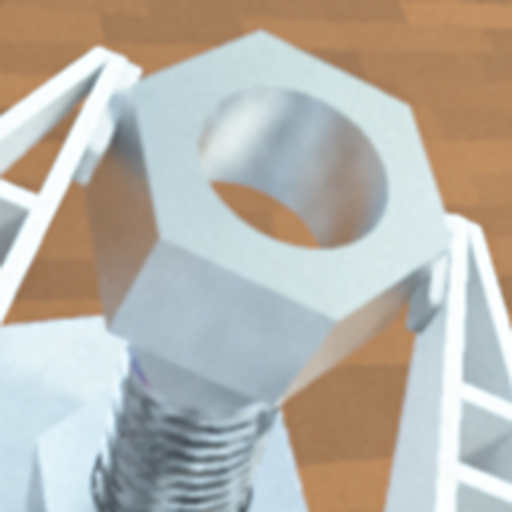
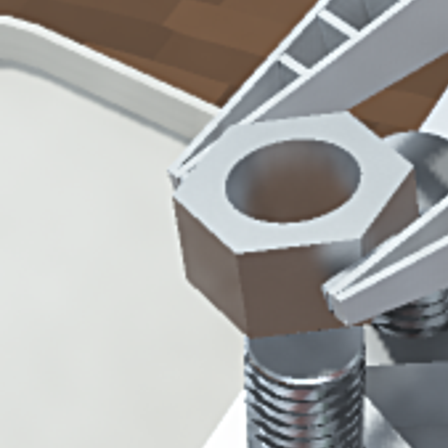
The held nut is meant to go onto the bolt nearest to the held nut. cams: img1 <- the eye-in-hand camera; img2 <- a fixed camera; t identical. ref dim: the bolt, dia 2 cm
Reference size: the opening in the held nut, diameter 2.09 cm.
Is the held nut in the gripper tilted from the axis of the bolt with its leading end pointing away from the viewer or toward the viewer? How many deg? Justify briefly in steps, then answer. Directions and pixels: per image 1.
Leading end at (238, 257)
10 mm back along its center line: (271, 204)
If it were straight, that would be at (255, 199)
The difference has a component of 0.1 px toward the viewer
At about 7.16 px/mm, that's 0.1 / 7.16 = 0.0 mm
Its back end leans asin(0.0 / 10) = 0° that way
So: 0 degrees
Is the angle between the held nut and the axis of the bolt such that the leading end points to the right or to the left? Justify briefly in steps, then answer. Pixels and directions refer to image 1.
Leading end at (238, 257)
10 mm back along its center line: (271, 204)
If it were straight, that would be at (255, 199)
The difference has a component of 17.5 px to the right
At about 9.57 px/mm, that's 17.5 / 9.57 = 1.8 mm
Its back end leans asin(1.8 / 10) = 10° that way, so its leading end points to the left
So: Left
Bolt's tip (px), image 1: (213, 344)
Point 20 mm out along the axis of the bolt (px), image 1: (244, 237)
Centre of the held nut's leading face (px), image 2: (305, 266)
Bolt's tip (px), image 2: (304, 336)
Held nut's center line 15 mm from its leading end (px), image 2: (294, 190)
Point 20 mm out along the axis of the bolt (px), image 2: (305, 250)
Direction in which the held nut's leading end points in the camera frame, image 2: [0.06, 0.81, 0.58]
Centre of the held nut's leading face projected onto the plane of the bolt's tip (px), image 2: (305, 336)
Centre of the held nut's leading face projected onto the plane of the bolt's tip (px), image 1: (212, 344)
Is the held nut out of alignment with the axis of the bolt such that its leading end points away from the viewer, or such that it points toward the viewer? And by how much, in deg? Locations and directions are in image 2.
Toward, 8 degrees
